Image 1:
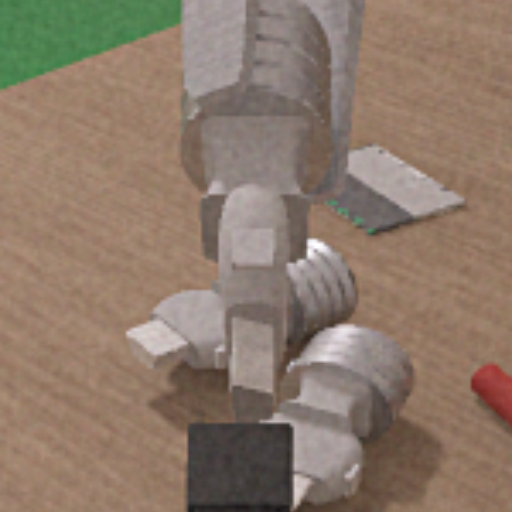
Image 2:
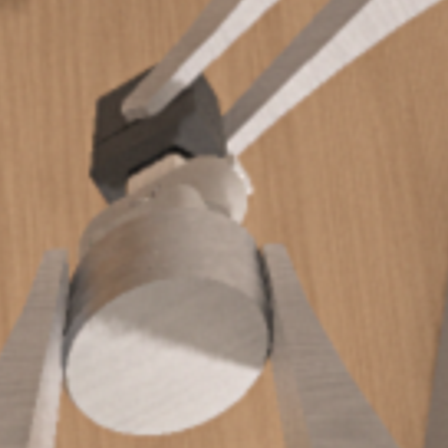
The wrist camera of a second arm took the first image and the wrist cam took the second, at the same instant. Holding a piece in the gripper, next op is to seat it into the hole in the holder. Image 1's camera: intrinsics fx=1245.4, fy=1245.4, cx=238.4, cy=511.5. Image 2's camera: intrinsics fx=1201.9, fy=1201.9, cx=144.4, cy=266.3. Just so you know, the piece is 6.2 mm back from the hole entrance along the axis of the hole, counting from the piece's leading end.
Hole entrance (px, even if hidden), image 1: (241, 455)
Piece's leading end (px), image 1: (252, 406)
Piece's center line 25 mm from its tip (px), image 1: (254, 229)
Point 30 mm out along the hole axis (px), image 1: (244, 239)
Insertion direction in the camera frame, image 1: [-0.01, 0.94, -0.33]
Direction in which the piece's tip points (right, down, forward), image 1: [-0.01, 0.94, -0.34]
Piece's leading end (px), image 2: (159, 179)
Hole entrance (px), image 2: (160, 172)
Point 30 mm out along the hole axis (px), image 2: (164, 254)
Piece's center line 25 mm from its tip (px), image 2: (162, 249)
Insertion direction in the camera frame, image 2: [-0.01, -0.43, 0.90]
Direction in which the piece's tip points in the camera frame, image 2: [0.00, -0.43, 0.90]
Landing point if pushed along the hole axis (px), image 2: (158, 164)
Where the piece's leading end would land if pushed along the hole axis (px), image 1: (252, 453)

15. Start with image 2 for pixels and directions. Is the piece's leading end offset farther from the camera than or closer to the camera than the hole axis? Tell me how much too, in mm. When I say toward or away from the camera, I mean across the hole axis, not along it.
1 mm closer

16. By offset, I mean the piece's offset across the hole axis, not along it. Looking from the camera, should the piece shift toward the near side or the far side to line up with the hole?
Far side
